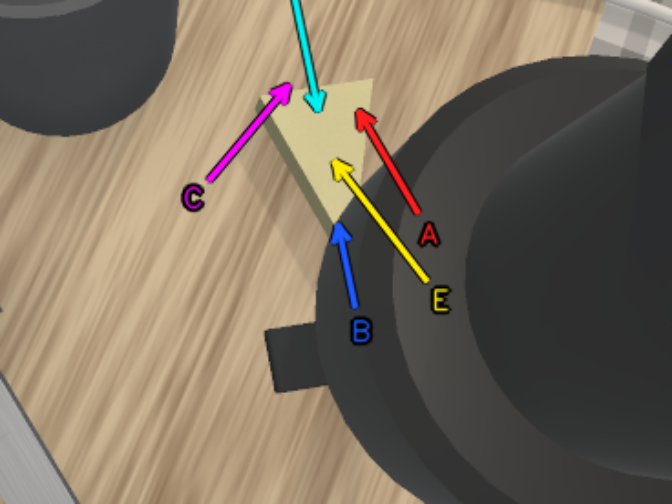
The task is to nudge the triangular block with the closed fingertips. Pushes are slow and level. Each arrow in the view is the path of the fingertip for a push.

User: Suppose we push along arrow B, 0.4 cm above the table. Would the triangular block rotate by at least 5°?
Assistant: No.
